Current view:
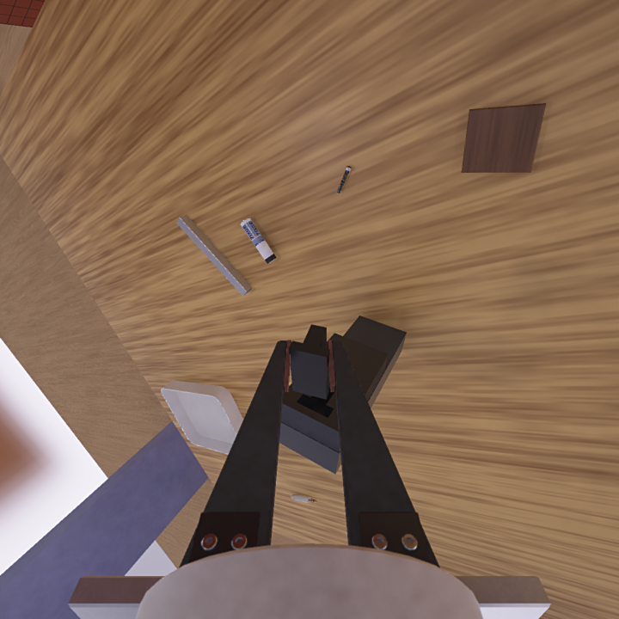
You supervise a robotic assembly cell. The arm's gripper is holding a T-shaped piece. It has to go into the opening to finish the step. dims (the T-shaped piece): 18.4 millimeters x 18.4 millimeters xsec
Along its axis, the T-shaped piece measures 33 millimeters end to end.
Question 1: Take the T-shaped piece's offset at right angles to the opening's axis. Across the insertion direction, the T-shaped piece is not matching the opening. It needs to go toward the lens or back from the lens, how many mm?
Back from the lens, 9.0 mm.
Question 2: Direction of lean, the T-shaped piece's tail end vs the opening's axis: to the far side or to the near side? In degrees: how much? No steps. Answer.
near side, 8°
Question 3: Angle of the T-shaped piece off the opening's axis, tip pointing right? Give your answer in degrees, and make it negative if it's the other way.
4
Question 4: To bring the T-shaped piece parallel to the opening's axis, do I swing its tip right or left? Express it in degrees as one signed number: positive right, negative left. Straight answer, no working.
-4
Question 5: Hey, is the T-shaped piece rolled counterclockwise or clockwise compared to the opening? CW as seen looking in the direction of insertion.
counterclockwise
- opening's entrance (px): (320, 398)
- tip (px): (314, 381)
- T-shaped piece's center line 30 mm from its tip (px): (313, 343)
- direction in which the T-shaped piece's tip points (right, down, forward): [0.03, 0.75, 0.67]
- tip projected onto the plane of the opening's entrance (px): (311, 409)
